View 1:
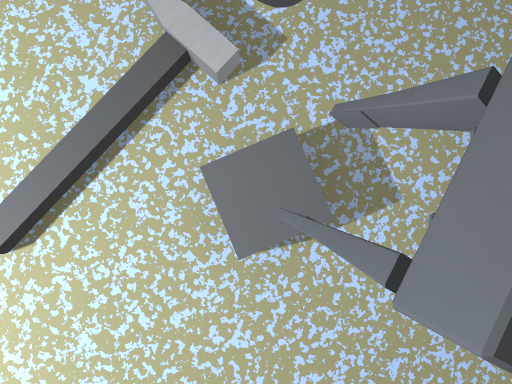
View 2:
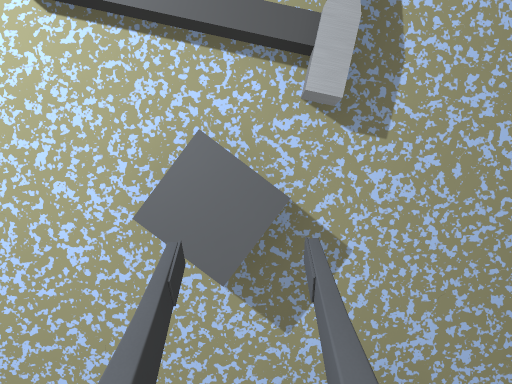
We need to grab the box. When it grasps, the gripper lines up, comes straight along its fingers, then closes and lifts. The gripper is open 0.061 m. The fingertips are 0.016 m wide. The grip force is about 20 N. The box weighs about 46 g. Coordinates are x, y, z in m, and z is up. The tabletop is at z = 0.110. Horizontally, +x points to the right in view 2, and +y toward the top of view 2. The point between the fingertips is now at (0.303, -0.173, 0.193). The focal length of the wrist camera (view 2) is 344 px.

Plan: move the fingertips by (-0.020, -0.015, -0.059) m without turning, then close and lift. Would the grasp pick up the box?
No

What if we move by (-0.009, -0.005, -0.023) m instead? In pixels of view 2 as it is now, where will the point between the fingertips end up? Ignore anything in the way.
(229, 251)

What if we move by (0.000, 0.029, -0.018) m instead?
(245, 191)
